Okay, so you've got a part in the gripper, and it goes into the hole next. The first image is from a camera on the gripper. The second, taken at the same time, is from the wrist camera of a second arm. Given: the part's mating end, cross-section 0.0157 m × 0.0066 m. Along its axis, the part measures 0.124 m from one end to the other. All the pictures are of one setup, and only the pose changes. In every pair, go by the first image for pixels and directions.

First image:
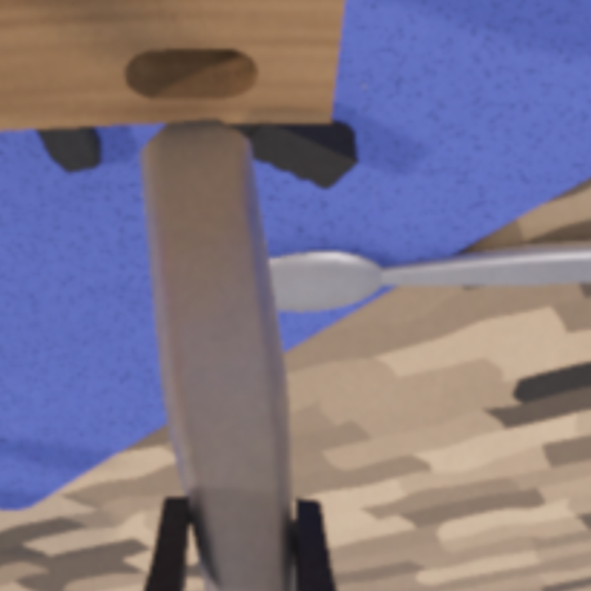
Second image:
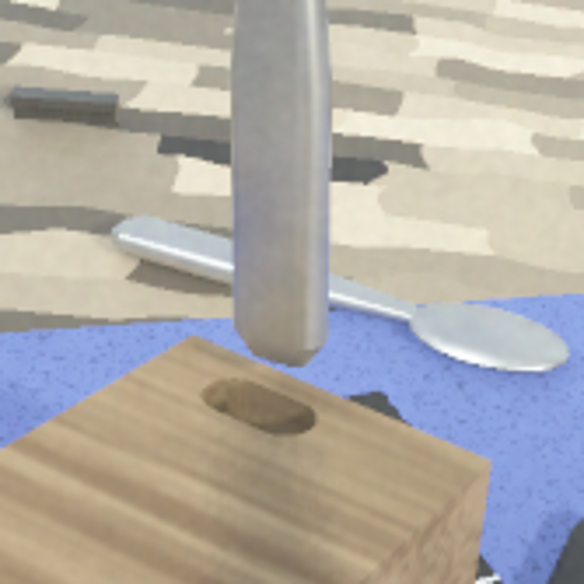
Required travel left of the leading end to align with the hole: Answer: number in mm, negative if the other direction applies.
0.3
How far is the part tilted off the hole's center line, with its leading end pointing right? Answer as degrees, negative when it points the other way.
-6.1
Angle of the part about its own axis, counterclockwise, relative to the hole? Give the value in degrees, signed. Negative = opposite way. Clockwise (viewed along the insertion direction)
0.0
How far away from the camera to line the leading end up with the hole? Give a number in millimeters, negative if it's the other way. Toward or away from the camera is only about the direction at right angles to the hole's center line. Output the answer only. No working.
-5.1
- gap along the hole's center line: 6.2 mm

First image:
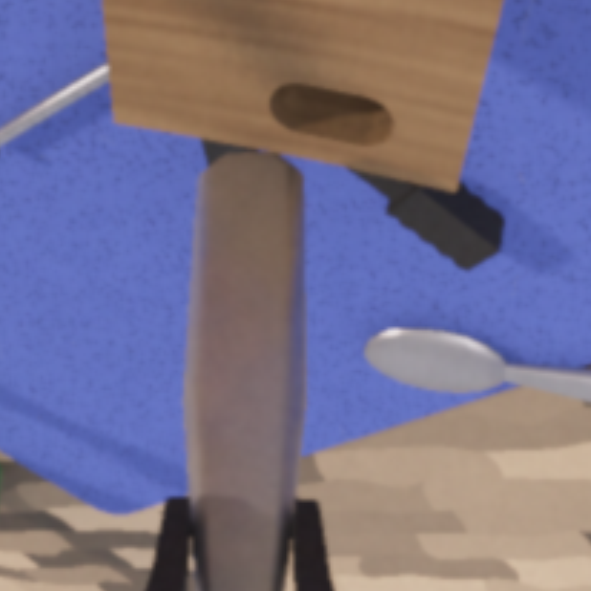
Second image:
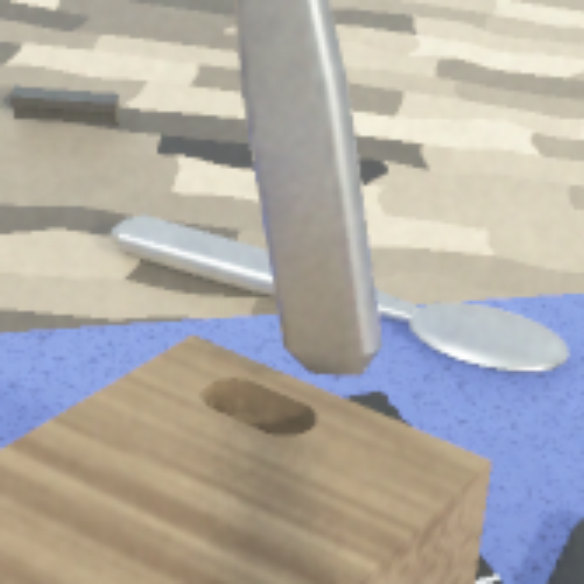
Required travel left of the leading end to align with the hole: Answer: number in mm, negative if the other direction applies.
-8.7
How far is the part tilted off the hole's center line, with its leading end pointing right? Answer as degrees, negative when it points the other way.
-14.0
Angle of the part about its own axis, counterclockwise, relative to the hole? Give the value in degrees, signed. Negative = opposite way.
6.5
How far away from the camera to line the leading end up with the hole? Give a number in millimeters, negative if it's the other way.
-7.0
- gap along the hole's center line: 8.2 mm
